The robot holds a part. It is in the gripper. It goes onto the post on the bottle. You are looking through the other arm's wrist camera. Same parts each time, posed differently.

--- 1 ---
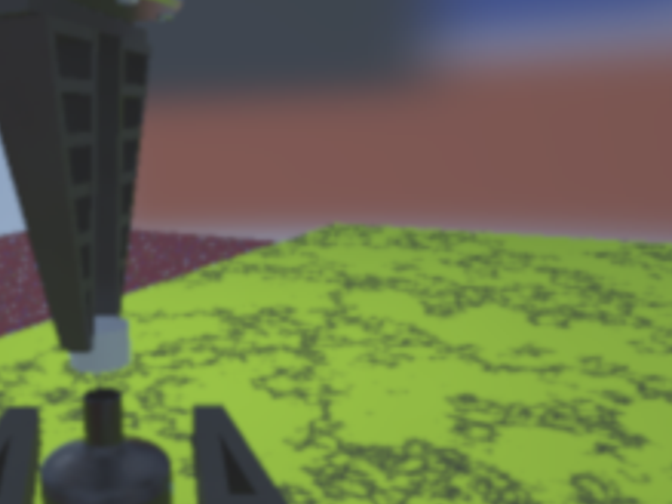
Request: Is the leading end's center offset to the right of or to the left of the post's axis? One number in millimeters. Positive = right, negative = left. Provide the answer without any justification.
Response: 0.0
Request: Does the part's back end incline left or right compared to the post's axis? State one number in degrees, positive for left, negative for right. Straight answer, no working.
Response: 0.0

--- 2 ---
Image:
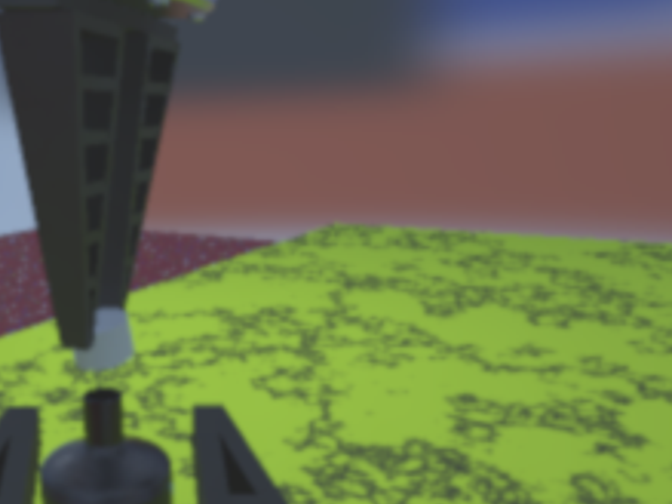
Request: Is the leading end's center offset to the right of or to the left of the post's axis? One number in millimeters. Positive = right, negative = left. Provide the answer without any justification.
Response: 1.5
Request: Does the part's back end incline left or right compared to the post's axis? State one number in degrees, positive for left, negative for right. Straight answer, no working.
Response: 8.5

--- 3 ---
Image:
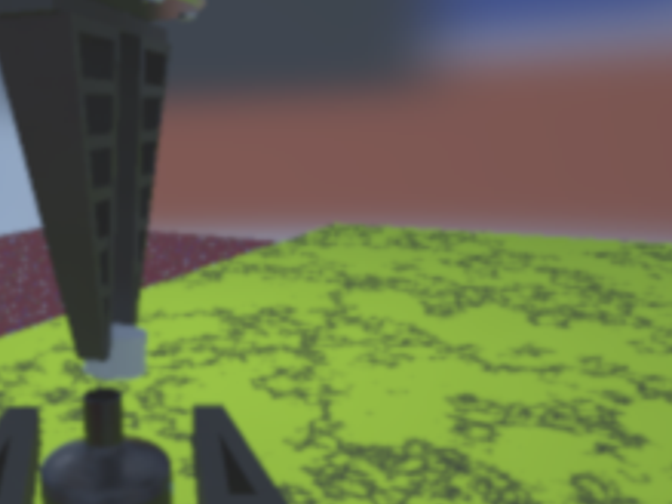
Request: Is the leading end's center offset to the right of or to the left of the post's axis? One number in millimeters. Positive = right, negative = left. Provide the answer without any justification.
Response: 4.2
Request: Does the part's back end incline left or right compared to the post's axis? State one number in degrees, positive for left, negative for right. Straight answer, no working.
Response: -4.5

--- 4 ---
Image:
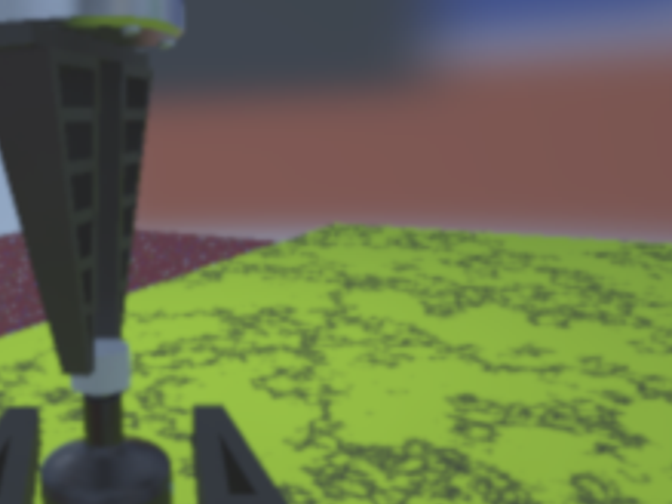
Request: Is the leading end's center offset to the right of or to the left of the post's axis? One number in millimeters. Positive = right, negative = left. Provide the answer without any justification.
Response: -0.2
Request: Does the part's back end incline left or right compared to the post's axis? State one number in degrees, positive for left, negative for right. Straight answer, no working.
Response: -0.6

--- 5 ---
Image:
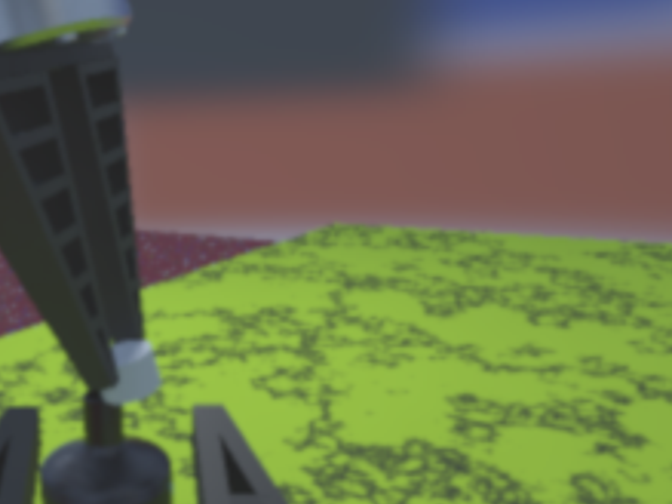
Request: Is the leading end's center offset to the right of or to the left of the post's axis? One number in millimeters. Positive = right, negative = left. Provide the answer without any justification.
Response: 9.5
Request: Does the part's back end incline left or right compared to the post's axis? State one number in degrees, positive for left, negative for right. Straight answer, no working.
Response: 13.3

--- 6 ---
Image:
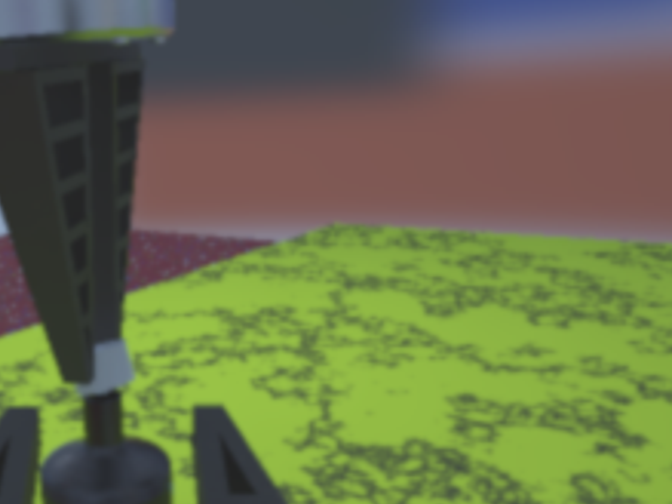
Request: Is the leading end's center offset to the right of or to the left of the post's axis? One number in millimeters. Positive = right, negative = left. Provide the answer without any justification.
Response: 1.4
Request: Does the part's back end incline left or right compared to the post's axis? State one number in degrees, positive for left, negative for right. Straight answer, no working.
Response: 11.9
